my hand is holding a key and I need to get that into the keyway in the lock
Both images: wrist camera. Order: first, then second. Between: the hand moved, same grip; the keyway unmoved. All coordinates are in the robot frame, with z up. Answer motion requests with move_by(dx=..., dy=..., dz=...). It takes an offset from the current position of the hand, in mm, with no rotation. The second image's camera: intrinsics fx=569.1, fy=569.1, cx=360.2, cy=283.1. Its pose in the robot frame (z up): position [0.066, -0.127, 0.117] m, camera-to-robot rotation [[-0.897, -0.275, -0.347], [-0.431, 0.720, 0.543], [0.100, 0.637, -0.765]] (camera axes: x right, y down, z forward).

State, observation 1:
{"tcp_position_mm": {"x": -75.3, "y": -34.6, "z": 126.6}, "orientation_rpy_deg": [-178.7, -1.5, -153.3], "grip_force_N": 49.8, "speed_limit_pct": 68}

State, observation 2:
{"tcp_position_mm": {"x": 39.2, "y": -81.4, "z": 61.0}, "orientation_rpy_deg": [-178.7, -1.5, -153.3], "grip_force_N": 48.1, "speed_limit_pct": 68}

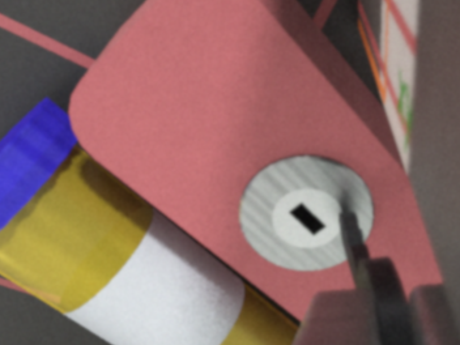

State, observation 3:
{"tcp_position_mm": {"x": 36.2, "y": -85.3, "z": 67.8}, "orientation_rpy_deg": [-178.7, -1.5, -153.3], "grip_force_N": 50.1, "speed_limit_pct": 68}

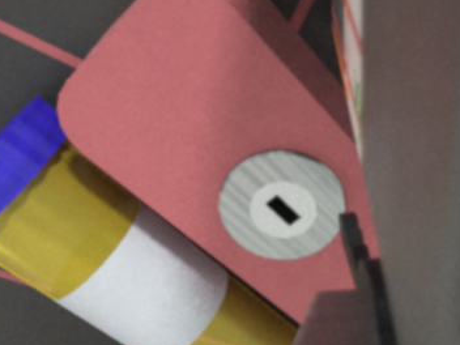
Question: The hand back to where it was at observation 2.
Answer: move_by(dx=3.0, dy=3.9, dz=-6.8)
